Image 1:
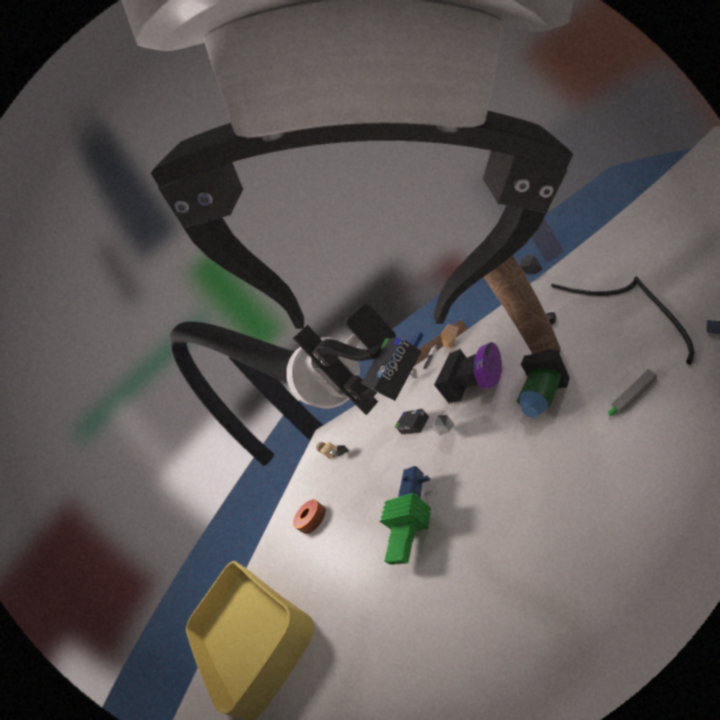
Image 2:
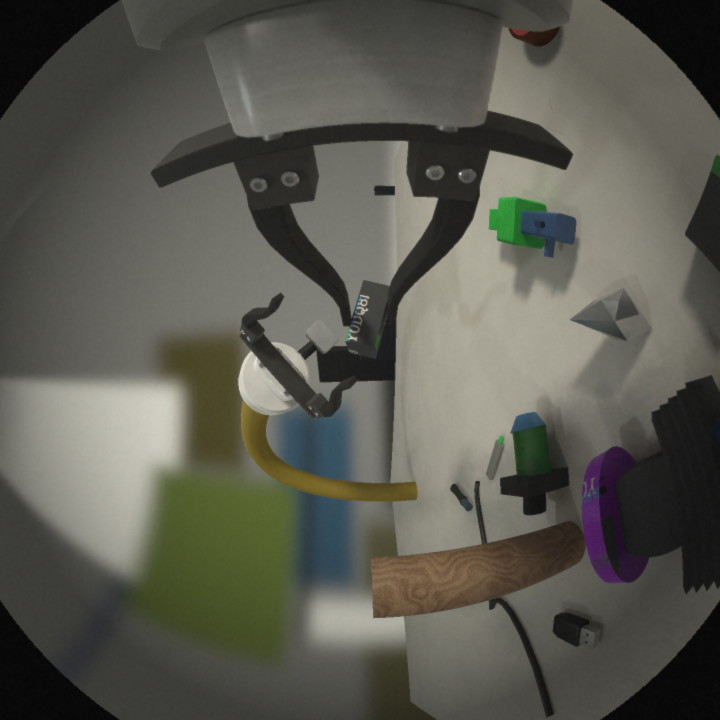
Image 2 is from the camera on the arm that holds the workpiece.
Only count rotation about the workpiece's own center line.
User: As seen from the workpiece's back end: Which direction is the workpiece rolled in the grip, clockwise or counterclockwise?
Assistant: Clockwise
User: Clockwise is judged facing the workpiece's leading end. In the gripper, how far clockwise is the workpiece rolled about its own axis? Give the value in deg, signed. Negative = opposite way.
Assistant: -17
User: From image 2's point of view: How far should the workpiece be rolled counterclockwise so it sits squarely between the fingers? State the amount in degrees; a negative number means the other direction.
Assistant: 17
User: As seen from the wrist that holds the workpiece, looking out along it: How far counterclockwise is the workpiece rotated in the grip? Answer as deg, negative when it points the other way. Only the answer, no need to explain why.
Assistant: -17
